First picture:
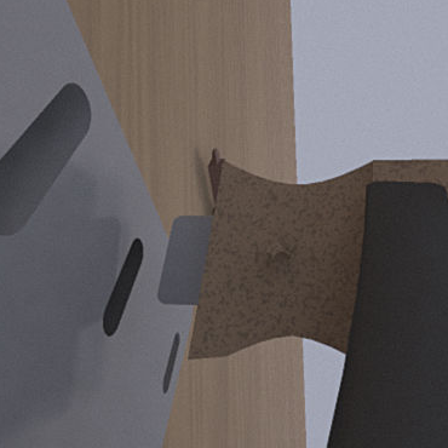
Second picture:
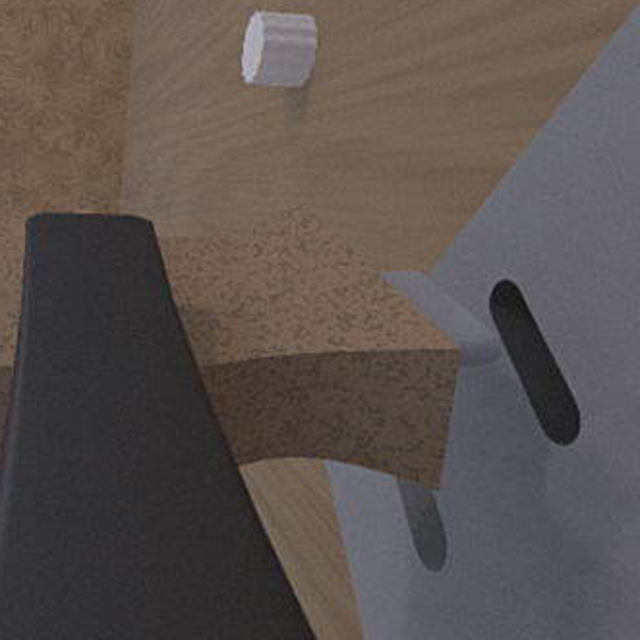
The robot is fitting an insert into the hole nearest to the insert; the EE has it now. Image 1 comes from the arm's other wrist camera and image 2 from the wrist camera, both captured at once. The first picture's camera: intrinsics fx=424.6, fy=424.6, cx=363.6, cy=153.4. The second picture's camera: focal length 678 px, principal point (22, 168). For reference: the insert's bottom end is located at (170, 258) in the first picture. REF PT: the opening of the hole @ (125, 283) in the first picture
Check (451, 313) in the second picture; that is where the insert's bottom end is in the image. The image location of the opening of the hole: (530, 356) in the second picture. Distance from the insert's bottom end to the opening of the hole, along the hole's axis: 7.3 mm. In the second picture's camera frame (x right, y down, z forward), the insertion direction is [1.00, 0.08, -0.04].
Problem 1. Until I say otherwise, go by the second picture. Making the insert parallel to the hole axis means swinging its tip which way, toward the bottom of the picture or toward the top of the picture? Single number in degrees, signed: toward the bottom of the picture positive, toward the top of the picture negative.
10.1
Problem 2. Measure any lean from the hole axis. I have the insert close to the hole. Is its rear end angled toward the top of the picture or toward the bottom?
Bottom
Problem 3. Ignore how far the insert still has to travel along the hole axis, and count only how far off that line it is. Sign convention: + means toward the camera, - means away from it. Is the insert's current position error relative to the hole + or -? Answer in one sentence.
The error is -.
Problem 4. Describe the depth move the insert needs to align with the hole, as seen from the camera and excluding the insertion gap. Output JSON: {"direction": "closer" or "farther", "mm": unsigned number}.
{"direction": "closer", "mm": 3.1}
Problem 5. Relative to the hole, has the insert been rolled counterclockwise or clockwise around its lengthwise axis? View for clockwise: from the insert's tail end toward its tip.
Counterclockwise
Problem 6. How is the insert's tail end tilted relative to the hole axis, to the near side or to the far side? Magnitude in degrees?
0.9° to the near side
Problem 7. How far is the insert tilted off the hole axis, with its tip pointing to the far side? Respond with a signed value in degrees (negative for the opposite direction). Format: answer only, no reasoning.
0.9
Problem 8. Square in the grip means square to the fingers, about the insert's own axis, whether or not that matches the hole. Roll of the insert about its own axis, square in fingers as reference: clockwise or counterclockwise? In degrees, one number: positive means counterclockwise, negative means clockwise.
23.5
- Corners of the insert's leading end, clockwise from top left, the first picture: (174, 215), (182, 220), (165, 301), (155, 300)
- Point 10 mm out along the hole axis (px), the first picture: (177, 280)
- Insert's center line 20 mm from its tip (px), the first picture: (262, 259)
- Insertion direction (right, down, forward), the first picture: [-1.00, 0.04, -0.08]
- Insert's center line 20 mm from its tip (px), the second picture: (295, 327)
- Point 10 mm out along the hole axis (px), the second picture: (445, 349)
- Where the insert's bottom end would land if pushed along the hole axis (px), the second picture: (511, 318)
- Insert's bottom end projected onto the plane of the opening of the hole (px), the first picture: (133, 260)
